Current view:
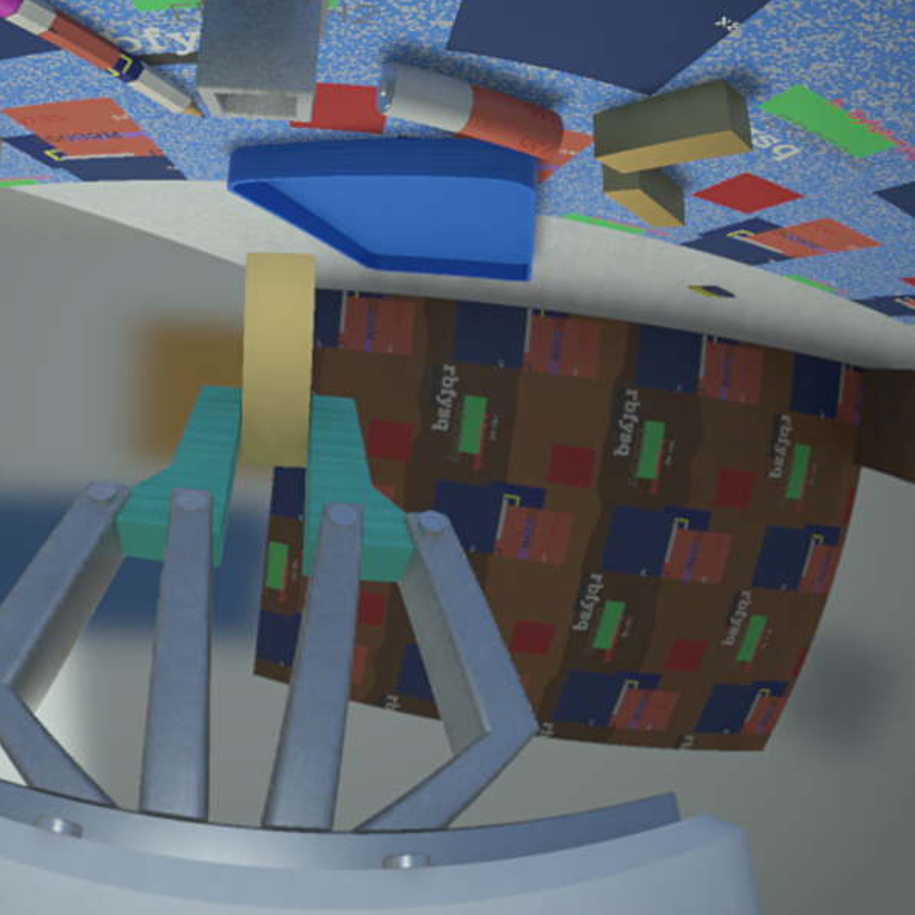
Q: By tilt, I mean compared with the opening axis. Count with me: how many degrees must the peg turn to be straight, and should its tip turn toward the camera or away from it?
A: 4 degrees, toward the camera.
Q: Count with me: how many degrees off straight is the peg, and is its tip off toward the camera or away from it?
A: 4 degrees, away from the camera.
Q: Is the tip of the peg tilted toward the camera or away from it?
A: away
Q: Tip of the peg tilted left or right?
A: Left
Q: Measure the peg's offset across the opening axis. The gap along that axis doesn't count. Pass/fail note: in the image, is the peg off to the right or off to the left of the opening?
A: Off to the right
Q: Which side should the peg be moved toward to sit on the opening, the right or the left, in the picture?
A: left
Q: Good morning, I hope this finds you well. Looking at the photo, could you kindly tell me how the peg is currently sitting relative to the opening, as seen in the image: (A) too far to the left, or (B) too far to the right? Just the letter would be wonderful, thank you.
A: B
